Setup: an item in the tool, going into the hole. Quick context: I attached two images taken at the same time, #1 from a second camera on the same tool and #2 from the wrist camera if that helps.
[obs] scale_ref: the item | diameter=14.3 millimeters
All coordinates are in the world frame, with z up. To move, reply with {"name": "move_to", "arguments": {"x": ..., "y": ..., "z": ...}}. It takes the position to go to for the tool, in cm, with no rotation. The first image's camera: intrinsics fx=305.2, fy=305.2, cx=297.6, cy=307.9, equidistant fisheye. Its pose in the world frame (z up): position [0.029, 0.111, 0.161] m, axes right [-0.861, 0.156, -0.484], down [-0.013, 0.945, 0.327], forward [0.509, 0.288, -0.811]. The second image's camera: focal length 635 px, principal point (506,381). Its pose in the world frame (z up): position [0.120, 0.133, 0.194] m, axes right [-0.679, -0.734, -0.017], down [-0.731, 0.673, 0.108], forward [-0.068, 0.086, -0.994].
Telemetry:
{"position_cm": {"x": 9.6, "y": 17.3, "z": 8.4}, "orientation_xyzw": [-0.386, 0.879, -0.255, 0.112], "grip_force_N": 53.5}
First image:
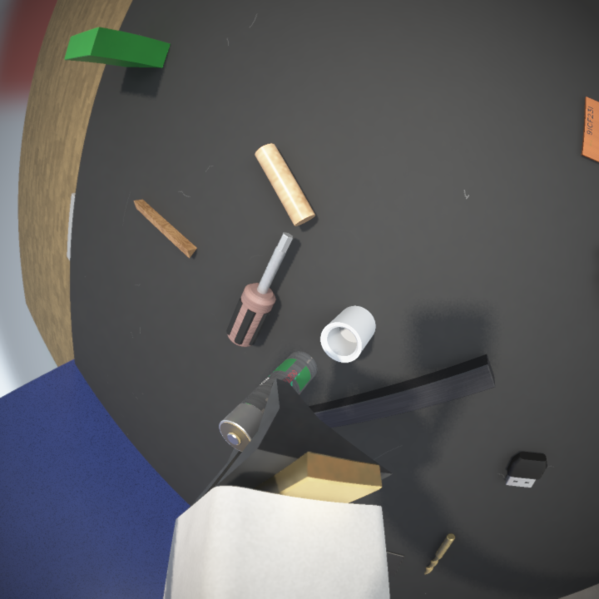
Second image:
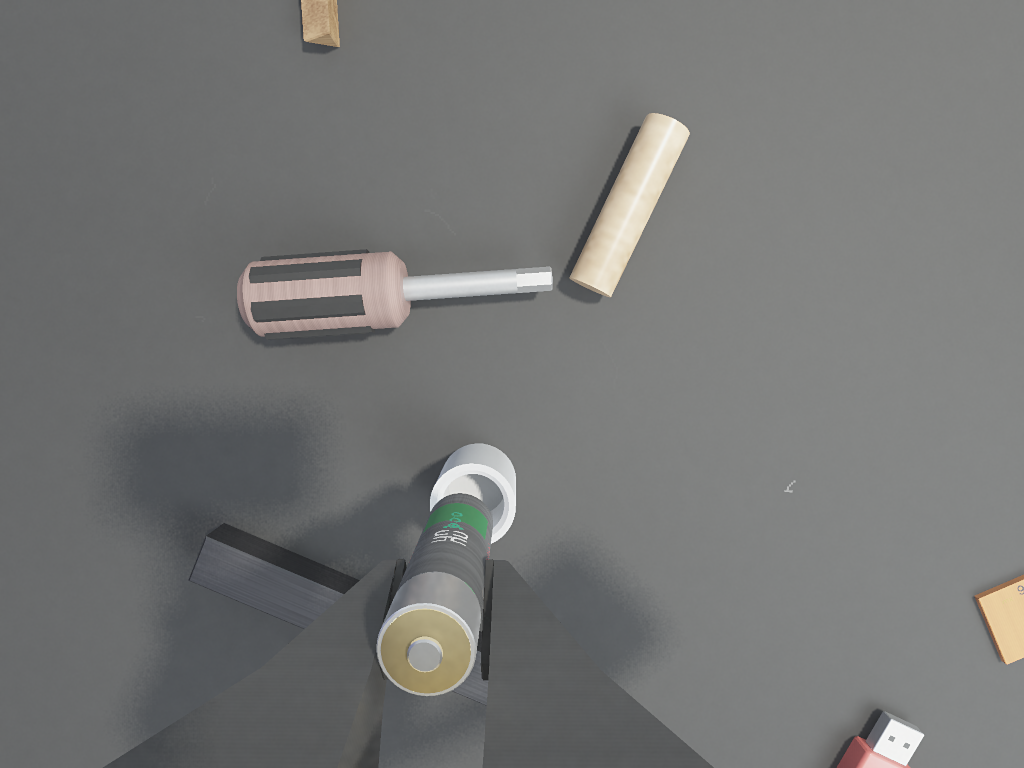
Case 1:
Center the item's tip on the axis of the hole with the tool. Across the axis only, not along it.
{"name": "move_to", "arguments": {"x": 9.1, "y": 17.7, "z": 8.4}}
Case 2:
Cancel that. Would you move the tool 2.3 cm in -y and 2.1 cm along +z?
{"name": "move_to", "arguments": {"x": 9.6, "y": 15.0, "z": 10.5}}
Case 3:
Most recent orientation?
[-0.386, 0.879, -0.255, 0.112]
